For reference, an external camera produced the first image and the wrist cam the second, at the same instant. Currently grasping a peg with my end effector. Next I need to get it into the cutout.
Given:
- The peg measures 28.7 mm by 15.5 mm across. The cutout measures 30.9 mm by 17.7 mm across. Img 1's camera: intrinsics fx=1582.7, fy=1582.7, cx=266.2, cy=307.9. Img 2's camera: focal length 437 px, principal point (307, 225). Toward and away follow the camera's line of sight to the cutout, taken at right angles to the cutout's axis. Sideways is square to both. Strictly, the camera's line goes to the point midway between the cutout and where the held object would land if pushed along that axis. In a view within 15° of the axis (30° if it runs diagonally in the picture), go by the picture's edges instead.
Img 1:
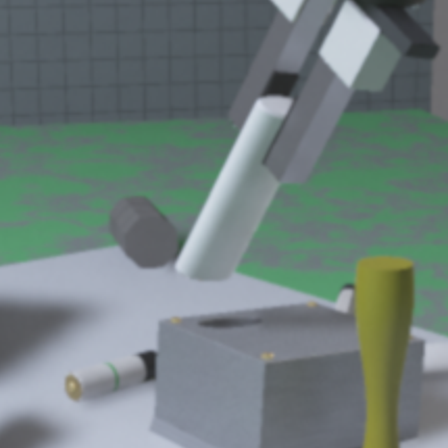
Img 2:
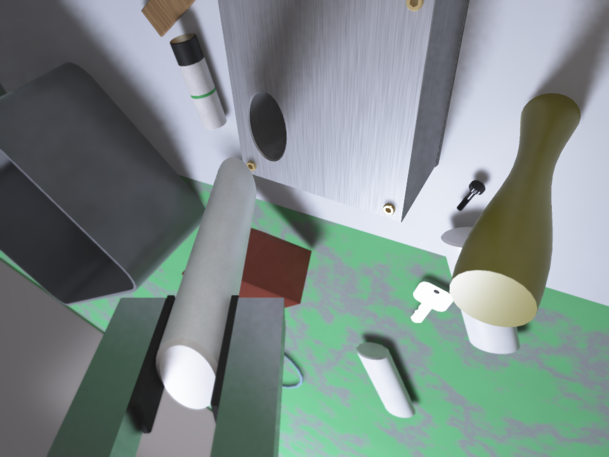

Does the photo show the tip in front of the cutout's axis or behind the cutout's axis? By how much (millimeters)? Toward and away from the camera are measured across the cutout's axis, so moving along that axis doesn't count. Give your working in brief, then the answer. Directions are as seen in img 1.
Img 1: tip at (203, 271), cutout at (230, 321)
Img 2: tip at (236, 187), cutout at (267, 128)
Let g be the gap along the axis, d the offset away from img 1's camera, and s the offset to the right in img 1
s ≈ -12.6 mm
In img 1 it looks 20.7 mm out along the axis: 0.97 g + 0.24 d = 20.7
In img 2 it looks 10.3 mm across the axis (down is positive): -0.98 d - 0.18 s = 10.3
Solving: g = 23.4 mm, d = -8.2 mm
So: in front, 8.2 mm

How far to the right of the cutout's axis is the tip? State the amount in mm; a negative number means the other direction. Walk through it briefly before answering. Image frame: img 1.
Tip at (203, 271), cutout at (230, 321)
Gap along the axis ≈ 23.3 mm
Pushed straight in, it lands at (200, 324)
Its miss has a component of 29.2 px to the left
Scale that way ≈ 2.32 px/mm
Offset = 29.2 / 2.32 = 12.6 mm
So: -12.6

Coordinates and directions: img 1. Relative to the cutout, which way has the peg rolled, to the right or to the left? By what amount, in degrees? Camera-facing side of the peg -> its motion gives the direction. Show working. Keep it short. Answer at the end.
Across its tip, its midline runs from (178, 271) to (227, 271)
Matched to the cutout, that would run from (178, 271) to (227, 271)
So it's rolled about 0°
So: 0 degrees

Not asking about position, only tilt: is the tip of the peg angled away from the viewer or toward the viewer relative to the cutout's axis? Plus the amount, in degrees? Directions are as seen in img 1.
away, 22 degrees

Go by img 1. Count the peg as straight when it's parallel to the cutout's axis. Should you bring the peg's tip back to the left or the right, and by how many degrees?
The right, 21°

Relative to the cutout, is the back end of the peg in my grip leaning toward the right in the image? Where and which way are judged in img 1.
Yes

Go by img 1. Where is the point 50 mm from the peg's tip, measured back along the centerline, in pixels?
(250, 178)

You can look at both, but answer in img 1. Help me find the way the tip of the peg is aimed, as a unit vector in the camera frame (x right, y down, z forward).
[-0.41, 0.75, 0.52]

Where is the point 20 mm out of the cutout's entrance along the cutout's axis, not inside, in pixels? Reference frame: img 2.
(238, 152)

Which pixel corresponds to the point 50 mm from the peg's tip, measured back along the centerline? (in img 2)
(215, 275)

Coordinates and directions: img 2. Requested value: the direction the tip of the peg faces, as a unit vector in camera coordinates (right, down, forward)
[0.01, -0.61, 0.80]

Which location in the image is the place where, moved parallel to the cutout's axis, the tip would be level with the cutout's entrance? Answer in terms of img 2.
(268, 158)
